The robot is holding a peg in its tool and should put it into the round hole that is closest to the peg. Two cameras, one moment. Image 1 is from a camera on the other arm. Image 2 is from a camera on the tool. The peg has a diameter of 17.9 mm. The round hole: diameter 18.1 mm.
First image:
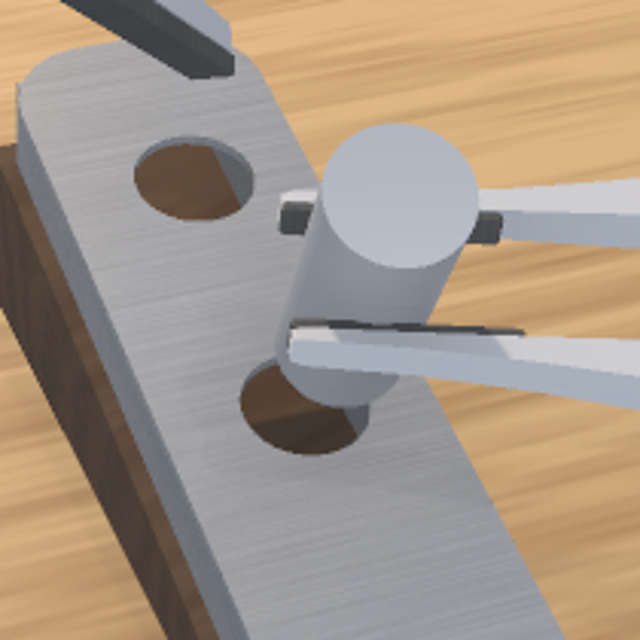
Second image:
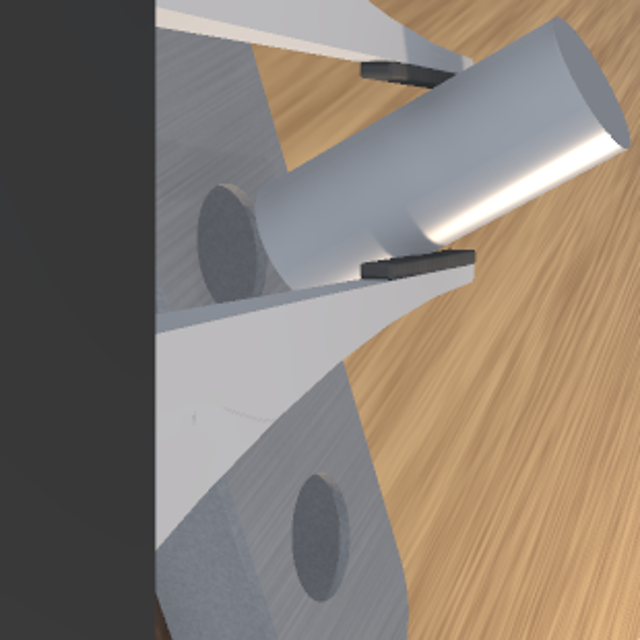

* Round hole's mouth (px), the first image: (305, 403)
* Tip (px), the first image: (341, 344)
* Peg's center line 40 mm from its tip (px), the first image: (394, 211)
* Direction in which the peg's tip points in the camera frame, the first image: [-0.08, 0.28, 0.96]
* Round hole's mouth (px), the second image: (233, 249)
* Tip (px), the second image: (299, 245)
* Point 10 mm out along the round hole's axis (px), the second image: (298, 240)
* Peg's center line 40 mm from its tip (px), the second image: (562, 99)
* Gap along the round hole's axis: 11.7 mm
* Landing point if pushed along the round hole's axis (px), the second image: (221, 255)
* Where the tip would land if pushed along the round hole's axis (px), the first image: (329, 401)

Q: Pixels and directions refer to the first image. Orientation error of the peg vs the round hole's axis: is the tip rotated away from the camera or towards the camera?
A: Away

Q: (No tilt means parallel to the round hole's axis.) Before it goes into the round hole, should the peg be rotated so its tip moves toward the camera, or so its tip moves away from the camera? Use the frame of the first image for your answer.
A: It should be rotated so its tip moves toward the camera.

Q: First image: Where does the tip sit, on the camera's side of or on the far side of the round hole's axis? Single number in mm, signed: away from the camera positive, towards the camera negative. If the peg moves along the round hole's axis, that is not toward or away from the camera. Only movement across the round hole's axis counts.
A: 1.3

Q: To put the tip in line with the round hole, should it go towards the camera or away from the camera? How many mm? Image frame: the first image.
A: Towards, 1.3 mm

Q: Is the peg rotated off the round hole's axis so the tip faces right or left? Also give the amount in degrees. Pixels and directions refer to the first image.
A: Left, 4°

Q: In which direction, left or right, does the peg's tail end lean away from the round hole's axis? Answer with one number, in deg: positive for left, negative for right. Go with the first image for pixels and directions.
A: -4

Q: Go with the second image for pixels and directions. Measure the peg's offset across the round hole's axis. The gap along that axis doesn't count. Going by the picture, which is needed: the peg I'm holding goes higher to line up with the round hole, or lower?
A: higher

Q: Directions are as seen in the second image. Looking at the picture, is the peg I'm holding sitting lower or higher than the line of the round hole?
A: lower
